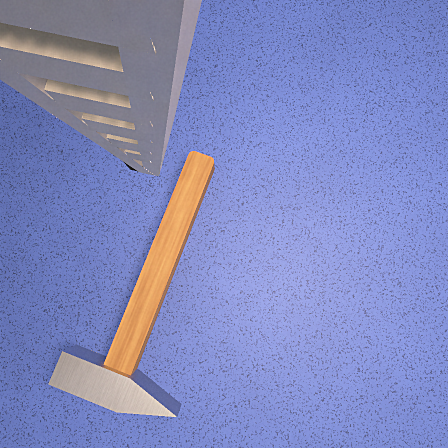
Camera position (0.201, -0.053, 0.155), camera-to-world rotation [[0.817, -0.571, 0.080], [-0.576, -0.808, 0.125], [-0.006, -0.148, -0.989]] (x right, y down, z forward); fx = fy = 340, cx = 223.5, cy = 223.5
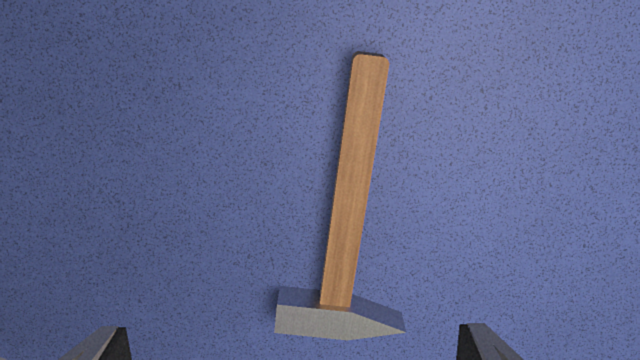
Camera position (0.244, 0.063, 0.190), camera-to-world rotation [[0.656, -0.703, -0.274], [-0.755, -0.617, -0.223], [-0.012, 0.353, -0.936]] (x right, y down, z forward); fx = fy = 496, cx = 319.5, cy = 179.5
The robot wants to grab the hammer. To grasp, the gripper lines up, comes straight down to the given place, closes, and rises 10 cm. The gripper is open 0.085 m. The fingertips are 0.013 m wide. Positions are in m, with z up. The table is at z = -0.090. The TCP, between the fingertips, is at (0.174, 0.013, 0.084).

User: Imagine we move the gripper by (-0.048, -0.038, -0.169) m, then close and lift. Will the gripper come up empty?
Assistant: No

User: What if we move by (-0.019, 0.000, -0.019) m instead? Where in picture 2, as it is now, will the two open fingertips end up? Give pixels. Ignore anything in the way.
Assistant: (120, 341) and (396, 339)

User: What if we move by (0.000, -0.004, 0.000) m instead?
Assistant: (142, 354) and (467, 352)

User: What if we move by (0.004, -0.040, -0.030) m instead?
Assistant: (270, 346) and (527, 344)
